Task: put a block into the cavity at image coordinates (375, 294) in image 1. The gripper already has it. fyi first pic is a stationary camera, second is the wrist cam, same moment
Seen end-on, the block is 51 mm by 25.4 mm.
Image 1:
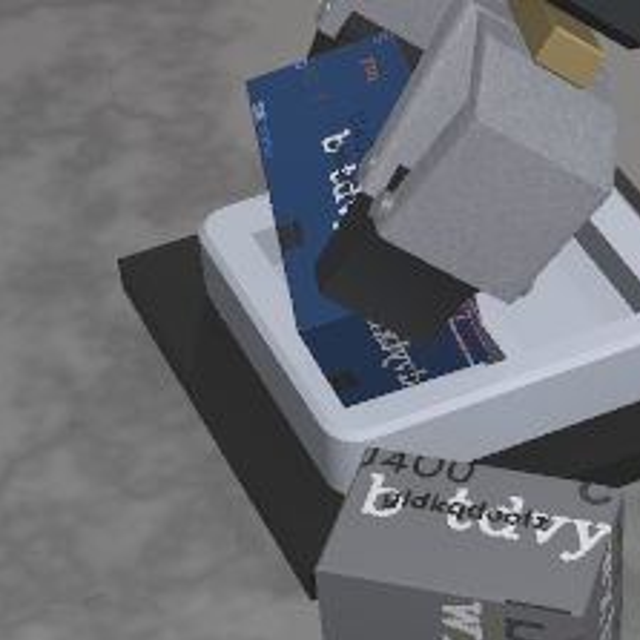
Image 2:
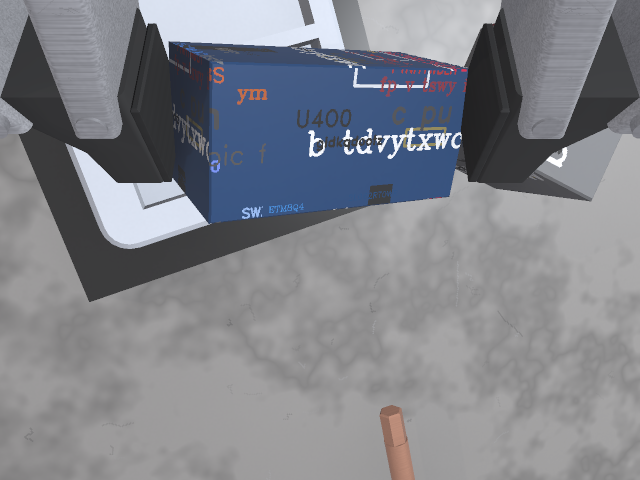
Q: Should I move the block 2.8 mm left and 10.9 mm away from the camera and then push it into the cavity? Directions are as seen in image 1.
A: Not yet. Tilt the block's back end 14.5° right and 15.7° away from the camera, pivoting on its leading end. Roll it 16.2° counterclockwise, as seen from its back end. Then make that move, and slide it straight in.
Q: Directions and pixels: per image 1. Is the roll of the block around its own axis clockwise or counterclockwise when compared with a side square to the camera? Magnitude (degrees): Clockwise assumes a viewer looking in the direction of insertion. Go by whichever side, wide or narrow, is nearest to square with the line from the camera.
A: clockwise, 12.2°
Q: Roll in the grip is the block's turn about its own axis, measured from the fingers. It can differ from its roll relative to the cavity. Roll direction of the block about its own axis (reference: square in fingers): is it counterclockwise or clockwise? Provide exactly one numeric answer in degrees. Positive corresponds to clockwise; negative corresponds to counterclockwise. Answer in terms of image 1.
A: 6.0
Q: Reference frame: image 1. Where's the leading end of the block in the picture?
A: (389, 260)
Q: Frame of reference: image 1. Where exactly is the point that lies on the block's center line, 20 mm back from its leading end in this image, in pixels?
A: (353, 192)
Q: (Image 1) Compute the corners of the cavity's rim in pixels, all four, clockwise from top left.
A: (250, 233), (382, 190), (507, 358), (367, 407)
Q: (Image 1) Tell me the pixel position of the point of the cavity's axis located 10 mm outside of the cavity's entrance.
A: (372, 249)
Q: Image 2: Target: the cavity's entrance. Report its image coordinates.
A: (232, 122)
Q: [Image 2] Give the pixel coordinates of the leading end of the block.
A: (292, 110)
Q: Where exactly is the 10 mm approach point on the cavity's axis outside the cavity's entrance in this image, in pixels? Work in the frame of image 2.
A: (236, 120)
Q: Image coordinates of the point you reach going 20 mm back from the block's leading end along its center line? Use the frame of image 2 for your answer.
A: (339, 135)
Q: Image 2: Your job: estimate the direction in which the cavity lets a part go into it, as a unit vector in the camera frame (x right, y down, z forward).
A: [-0.25, -0.17, 0.95]
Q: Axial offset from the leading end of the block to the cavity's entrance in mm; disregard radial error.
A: 16.3 mm
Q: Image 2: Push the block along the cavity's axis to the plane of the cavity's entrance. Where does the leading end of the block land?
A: (278, 114)
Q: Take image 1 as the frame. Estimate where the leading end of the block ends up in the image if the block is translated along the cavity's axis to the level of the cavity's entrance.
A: (394, 334)
